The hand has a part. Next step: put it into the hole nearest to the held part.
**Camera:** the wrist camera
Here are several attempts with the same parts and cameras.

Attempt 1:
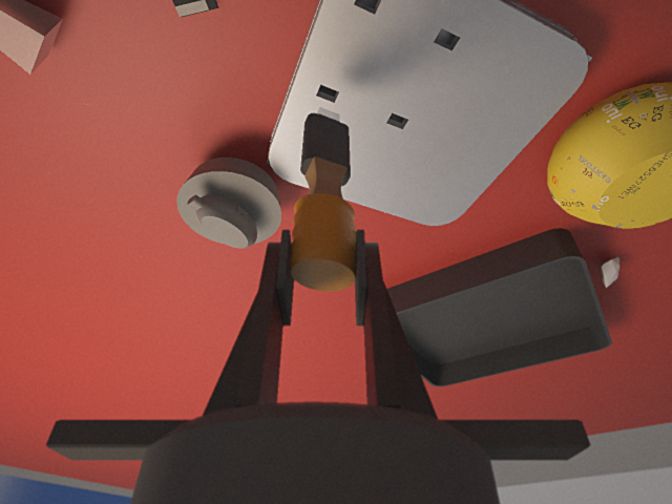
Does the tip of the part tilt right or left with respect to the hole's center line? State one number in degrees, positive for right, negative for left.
0

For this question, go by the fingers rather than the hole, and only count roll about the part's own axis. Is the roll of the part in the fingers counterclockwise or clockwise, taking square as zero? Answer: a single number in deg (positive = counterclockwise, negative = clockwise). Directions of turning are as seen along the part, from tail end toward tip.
-23

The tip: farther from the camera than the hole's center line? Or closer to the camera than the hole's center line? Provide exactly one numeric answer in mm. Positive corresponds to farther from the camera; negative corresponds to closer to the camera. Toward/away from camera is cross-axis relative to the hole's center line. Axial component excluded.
0.0
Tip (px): [327, 115]
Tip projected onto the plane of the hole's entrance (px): [327, 93]
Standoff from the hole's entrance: 18.4 mm

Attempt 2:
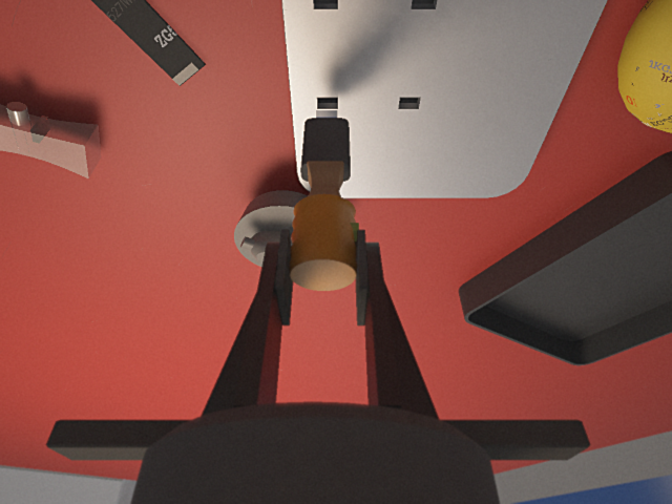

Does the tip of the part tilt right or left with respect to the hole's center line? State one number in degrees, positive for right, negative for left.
0

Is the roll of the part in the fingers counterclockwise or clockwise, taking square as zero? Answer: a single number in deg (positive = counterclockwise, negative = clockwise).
0

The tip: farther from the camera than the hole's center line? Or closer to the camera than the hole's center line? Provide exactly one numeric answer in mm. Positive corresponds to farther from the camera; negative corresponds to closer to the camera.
0.0
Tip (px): [327, 115]
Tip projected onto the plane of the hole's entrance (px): [327, 103]
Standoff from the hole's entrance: 10.2 mm

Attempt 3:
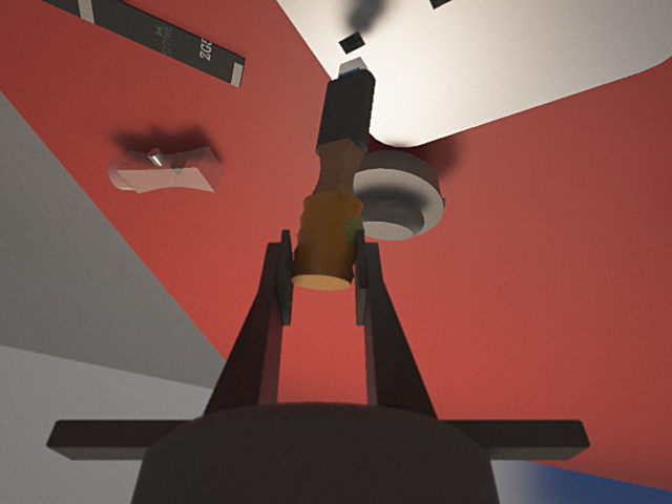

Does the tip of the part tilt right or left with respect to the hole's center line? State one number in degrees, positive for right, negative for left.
-6

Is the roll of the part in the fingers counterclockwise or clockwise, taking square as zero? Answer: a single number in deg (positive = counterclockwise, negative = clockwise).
+33

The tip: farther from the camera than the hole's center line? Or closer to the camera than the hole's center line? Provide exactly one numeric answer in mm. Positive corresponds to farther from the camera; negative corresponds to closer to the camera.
+1.7
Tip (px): [354, 65]
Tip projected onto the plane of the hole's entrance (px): [358, 49]
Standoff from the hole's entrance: 9.8 mm
